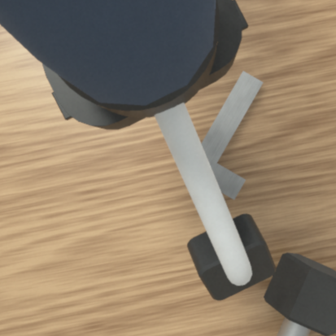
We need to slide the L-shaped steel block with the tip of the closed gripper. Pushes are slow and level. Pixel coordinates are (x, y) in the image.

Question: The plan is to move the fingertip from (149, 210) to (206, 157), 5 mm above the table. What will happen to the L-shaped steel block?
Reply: It slides along with almost no turn.
